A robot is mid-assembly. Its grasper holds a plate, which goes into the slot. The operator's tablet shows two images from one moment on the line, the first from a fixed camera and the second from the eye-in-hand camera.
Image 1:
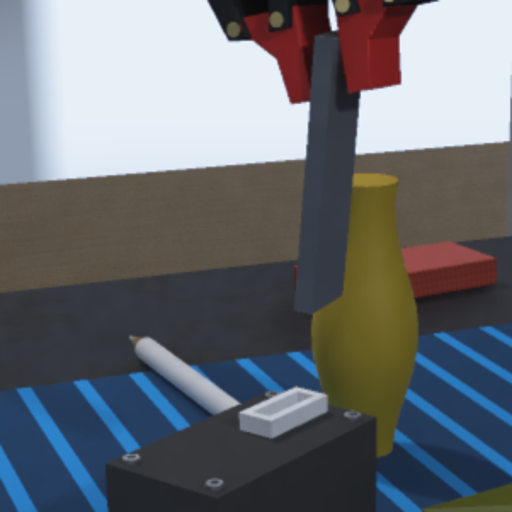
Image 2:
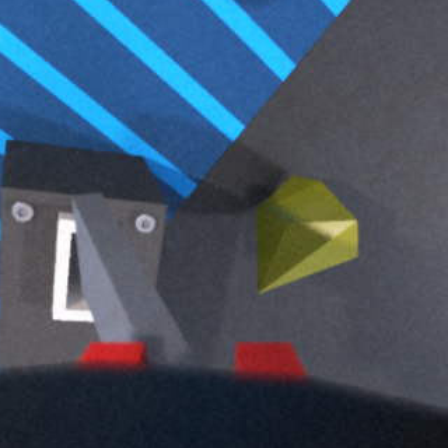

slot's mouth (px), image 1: x=283, y=403
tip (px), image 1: x=318, y=303
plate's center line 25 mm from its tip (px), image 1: x=324, y=228
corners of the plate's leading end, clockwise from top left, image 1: x=294, y=310, x=325, y=291, x=342, y=295, x=311, y=315
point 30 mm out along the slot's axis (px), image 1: x=282, y=312
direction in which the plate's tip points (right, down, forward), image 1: [-0.08, 0.92, 0.38]
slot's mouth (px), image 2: x=80, y=273
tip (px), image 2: x=91, y=243
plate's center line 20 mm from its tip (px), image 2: x=108, y=282
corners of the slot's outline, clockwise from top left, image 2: x=70, y=231, x=97, y=234, x=89, y=311, x=64, y=310
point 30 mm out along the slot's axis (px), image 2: x=88, y=327
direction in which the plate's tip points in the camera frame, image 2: [-0.33, -0.52, 0.79]
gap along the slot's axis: 28 mm
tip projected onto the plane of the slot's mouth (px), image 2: x=82, y=201
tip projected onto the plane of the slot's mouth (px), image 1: x=319, y=385
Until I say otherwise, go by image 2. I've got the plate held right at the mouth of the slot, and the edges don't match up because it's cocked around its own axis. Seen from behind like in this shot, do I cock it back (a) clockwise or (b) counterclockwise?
a
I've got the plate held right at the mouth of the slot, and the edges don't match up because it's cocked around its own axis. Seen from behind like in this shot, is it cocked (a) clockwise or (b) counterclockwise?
b
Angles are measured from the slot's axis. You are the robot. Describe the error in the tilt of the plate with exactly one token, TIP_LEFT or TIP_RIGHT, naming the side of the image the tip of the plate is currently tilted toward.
TIP_LEFT
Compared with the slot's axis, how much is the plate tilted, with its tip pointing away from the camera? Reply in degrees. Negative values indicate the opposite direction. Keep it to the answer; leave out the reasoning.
-1.3
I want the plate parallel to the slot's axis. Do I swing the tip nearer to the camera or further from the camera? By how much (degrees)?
1.3° further
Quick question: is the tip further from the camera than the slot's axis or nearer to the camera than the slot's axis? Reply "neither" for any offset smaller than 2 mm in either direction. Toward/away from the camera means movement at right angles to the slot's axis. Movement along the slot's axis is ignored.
nearer
